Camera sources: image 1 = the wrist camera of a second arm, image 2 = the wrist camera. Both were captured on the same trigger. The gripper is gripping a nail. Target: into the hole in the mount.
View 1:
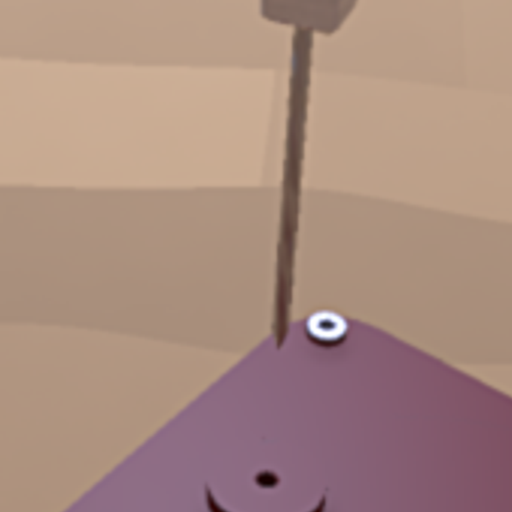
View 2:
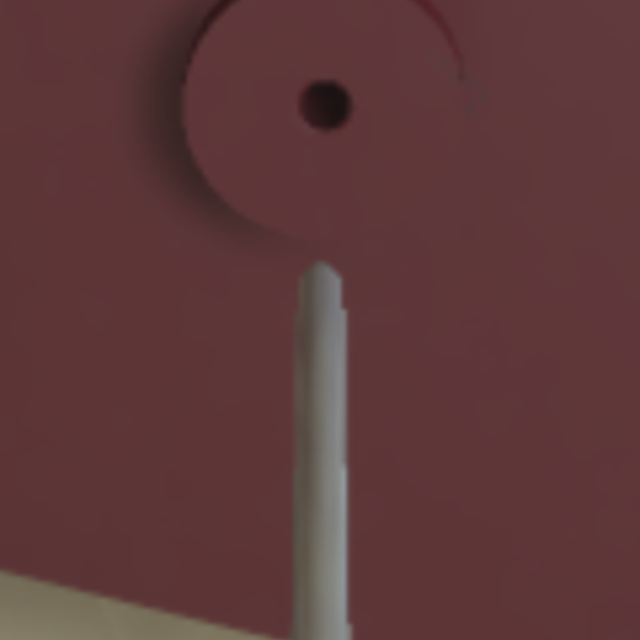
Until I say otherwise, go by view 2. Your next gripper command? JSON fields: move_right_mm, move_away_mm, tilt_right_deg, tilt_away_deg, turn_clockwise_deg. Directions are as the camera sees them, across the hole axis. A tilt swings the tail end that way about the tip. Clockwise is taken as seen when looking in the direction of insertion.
{"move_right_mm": 0.2, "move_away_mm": -0.2, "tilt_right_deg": 0, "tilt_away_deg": 0, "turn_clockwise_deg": 0}
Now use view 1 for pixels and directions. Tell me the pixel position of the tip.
(278,349)
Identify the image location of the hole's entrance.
(267,479)
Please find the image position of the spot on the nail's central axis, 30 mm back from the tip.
(297,113)
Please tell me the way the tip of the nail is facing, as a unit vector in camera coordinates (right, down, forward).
[-0.04, 0.67, 0.74]
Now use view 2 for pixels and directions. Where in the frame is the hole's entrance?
(324,107)
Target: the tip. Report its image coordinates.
(320,263)
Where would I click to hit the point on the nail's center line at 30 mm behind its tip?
(320,580)
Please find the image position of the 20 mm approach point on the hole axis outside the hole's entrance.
(324,255)
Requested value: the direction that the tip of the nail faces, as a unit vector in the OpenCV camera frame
[0.00, -0.26, 0.97]
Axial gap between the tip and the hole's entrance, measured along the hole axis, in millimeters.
20 mm
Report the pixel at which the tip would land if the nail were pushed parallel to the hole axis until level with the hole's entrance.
(320,111)
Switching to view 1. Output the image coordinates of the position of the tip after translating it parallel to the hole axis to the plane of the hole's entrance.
(268,481)
